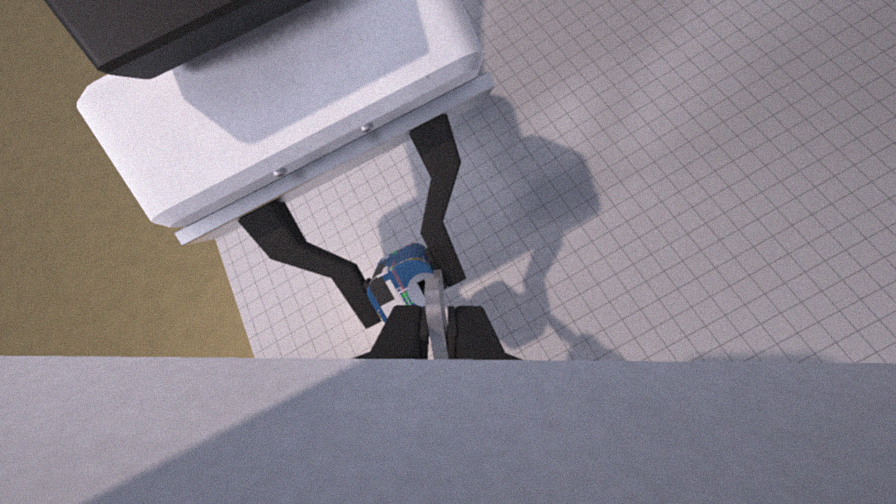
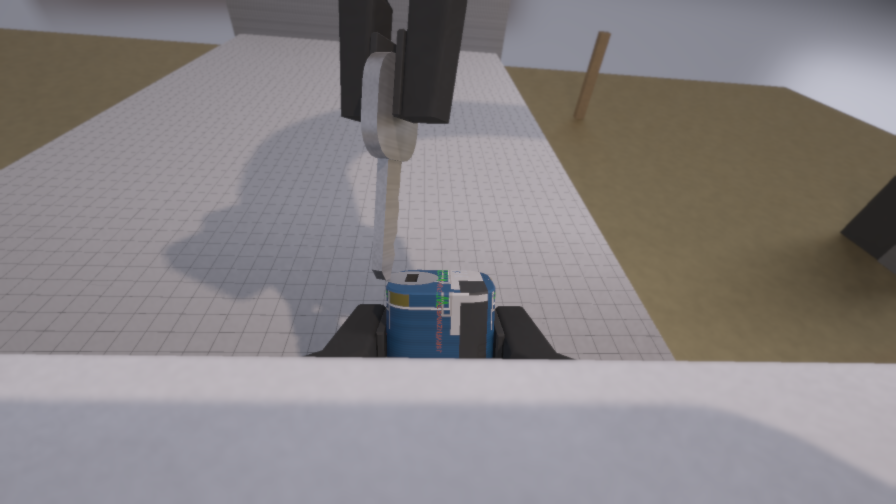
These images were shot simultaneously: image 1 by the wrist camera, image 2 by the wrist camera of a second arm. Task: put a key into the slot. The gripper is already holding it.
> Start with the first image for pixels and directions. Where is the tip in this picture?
(438, 277)
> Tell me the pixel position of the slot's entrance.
(425, 289)
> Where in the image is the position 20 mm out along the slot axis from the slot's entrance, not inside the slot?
(426, 307)
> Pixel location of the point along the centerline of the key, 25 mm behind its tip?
(438, 300)
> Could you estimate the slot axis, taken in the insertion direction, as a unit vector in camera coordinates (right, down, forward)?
[-0.08, -0.21, 0.97]
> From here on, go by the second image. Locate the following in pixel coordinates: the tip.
(383, 278)
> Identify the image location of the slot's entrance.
(411, 277)
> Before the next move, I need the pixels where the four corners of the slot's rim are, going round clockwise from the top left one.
(407, 273), (418, 274), (416, 282), (404, 281)
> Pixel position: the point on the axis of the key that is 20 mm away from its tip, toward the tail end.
(387, 200)
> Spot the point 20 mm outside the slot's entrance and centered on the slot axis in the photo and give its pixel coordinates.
(412, 201)
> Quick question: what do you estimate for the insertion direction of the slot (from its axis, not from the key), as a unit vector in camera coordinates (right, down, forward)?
[-0.02, 0.98, 0.18]
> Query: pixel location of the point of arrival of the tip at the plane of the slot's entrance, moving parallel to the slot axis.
(383, 279)
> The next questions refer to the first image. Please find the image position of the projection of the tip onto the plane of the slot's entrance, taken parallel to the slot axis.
(438, 276)
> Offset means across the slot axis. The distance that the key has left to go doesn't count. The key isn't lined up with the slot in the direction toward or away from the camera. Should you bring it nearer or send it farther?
Farther
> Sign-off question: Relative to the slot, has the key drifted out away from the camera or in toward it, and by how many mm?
In toward the camera, 4 mm
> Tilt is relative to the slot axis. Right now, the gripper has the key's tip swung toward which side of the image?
Right
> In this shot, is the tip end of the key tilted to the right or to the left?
It's tilted to the right.
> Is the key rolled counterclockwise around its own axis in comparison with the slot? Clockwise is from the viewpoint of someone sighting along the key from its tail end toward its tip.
No
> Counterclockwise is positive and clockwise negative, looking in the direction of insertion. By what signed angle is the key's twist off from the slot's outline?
-18°
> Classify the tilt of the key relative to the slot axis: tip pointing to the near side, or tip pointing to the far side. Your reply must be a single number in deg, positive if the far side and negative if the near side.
-1
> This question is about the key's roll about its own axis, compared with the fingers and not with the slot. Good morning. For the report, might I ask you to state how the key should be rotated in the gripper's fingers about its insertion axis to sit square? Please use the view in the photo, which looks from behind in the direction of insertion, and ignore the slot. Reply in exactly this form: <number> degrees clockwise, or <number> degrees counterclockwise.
10 degrees clockwise
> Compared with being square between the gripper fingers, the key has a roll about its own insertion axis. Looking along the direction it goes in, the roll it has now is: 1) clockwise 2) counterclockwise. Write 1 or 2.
2
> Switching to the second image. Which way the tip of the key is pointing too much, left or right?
It points too much to the left.
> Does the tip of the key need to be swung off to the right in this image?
Yes.
